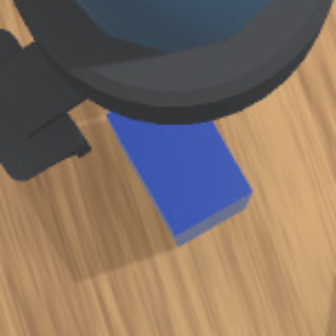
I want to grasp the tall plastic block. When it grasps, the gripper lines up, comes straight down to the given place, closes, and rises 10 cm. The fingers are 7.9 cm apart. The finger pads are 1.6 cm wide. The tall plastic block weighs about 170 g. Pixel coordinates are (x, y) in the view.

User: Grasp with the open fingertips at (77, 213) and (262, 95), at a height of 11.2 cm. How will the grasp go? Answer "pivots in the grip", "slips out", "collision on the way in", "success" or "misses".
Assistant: success
